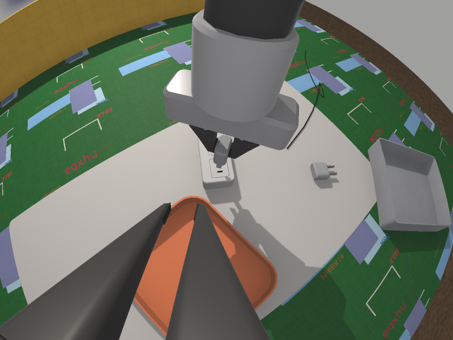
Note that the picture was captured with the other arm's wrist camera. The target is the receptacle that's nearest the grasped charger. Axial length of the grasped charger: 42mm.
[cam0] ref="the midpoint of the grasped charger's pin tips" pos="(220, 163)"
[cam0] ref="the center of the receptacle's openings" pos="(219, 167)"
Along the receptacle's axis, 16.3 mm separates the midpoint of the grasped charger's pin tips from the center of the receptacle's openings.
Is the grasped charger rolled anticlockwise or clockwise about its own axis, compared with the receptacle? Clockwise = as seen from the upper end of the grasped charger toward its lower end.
Clockwise
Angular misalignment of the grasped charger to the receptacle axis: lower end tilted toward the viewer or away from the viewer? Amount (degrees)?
0 degrees
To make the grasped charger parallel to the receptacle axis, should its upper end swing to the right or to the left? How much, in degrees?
3 degrees left
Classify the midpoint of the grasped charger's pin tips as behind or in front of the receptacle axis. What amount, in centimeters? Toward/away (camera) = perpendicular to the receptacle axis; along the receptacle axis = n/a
0.33 cm in front
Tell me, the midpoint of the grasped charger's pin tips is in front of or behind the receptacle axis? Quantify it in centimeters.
0.33 cm in front
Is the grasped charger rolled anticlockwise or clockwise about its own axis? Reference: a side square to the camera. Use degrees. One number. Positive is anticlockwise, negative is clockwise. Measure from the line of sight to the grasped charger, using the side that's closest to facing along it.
-7
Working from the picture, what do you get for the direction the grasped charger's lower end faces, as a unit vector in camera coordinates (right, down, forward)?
[-0.11, 0.51, 0.86]
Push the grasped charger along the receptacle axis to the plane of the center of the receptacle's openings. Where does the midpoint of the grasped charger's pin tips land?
(219, 169)
